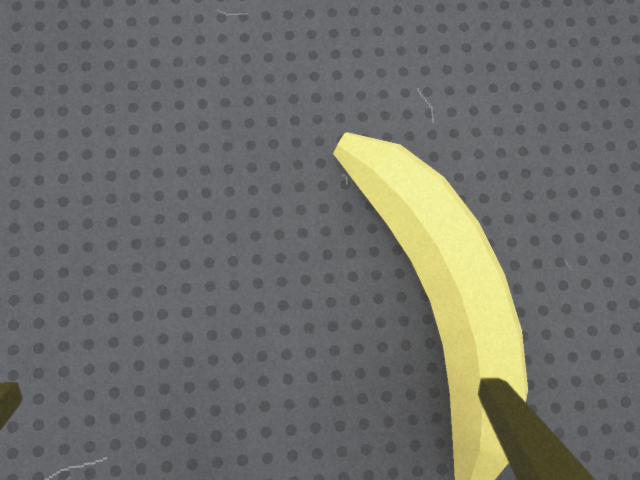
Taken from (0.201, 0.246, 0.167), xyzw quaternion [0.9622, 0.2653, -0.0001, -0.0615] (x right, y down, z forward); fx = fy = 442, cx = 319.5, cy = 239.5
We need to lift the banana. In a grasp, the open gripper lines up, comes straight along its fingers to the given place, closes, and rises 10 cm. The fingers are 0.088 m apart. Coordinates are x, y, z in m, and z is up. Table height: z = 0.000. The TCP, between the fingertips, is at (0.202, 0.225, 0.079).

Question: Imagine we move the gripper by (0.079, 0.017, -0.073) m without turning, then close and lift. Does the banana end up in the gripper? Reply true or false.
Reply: true
